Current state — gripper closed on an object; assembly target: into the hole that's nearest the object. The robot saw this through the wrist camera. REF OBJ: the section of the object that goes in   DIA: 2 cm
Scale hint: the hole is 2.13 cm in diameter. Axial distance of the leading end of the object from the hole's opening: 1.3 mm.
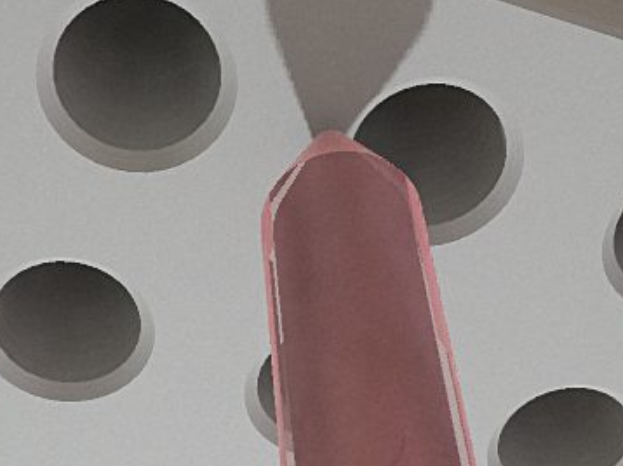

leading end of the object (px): (330,147)
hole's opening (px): (429,165)
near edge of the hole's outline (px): (417,93)
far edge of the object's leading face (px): (333,163)
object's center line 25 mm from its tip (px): (346,257)
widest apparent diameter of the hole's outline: 162 px
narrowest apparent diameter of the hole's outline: 139 px
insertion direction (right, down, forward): [-0.07, -0.73, 0.68]
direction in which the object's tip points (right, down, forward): [-0.07, -0.73, 0.68]
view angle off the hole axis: 32°
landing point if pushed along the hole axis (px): (329,141)
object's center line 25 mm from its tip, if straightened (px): (346,257)
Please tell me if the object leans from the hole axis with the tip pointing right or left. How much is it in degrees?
0°
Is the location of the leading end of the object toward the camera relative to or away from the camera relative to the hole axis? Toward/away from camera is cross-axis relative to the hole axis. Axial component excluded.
toward
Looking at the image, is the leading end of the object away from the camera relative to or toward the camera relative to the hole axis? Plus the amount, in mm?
6.5 mm toward
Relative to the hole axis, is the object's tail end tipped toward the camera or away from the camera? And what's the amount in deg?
0°
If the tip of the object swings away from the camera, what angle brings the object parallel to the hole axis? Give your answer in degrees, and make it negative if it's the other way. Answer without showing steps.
0
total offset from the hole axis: 14.0 mm
